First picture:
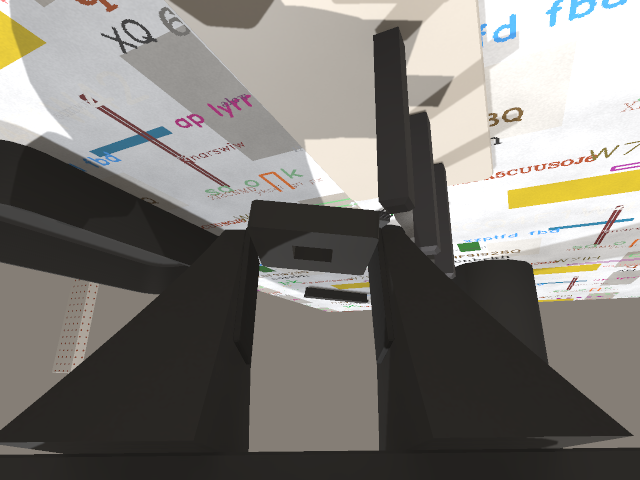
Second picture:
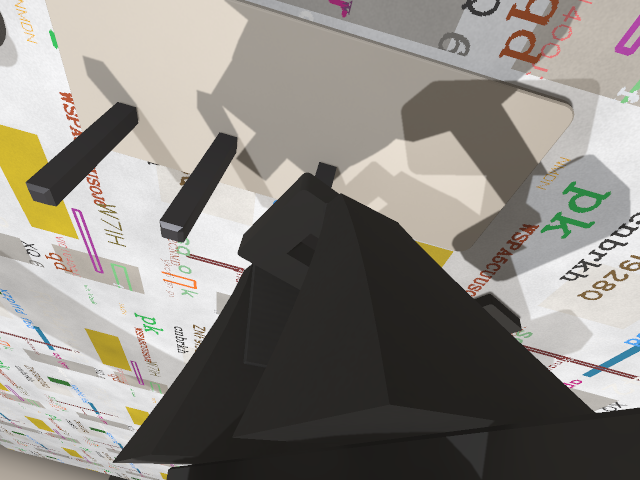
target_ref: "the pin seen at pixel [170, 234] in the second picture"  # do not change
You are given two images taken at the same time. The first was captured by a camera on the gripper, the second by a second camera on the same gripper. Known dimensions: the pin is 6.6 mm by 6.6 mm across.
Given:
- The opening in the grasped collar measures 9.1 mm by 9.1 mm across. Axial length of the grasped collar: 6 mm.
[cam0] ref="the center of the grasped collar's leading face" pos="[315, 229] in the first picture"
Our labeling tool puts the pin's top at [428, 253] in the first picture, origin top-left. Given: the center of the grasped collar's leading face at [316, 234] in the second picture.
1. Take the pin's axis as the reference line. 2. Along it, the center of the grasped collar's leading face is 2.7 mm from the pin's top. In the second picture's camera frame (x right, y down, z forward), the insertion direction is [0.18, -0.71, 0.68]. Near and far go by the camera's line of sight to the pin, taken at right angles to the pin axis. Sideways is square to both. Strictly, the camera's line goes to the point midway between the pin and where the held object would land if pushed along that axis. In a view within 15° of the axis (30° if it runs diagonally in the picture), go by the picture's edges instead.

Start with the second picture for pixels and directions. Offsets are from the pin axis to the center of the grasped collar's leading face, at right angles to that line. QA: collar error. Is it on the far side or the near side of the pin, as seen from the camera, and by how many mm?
Near side, 27 mm

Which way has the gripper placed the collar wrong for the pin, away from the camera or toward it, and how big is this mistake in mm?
Toward the camera, 27 mm.

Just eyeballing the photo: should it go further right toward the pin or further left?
It should go further left.

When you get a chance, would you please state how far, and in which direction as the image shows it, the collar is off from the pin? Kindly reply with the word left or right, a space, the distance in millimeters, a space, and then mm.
right 34 mm

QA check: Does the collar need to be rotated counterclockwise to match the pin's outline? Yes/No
Yes

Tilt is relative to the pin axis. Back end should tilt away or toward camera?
away

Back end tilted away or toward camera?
toward

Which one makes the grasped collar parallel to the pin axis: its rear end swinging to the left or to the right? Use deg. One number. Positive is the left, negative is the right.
4

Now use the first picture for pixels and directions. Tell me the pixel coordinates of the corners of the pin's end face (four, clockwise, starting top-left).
[419, 252], [434, 250], [436, 254], [422, 255]

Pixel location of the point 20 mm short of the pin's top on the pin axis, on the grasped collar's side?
[433, 319]

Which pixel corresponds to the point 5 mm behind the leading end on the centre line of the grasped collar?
[313, 249]

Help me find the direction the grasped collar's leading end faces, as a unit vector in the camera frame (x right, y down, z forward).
[0.09, -0.93, 0.37]

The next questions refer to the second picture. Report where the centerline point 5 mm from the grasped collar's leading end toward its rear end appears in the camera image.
[314, 249]

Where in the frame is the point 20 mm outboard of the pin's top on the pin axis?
[133, 292]

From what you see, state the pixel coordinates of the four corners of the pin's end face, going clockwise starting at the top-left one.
[161, 227], [177, 231], [178, 241], [163, 237]

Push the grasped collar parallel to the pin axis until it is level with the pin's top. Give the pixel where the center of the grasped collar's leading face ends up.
[318, 227]

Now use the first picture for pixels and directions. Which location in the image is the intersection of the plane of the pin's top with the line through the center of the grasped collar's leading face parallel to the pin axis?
[315, 219]

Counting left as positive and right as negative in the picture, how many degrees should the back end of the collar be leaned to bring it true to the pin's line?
-4°

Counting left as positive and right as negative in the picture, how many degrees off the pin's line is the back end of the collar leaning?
4°

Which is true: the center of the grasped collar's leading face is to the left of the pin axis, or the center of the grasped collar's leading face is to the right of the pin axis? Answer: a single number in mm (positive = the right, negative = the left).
-30
